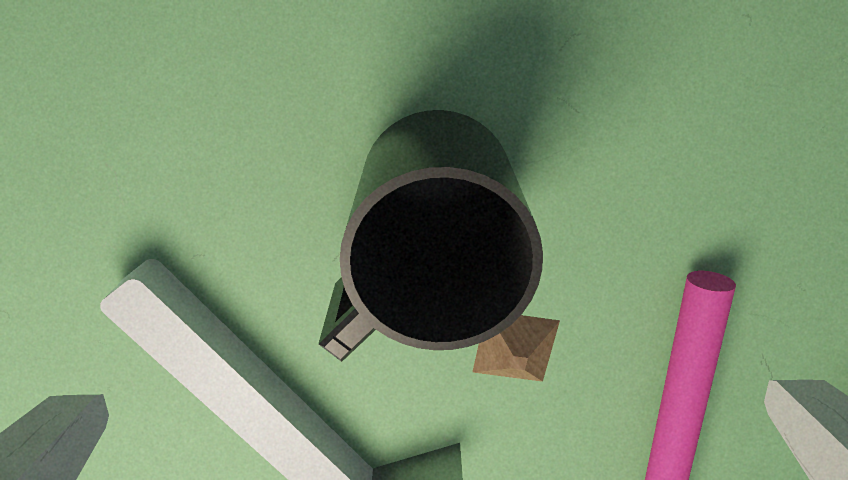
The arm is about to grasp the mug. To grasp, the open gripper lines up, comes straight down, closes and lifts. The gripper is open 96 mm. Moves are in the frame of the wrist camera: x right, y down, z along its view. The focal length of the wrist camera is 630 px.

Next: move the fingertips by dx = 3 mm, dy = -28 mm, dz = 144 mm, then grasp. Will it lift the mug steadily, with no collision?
Yes.
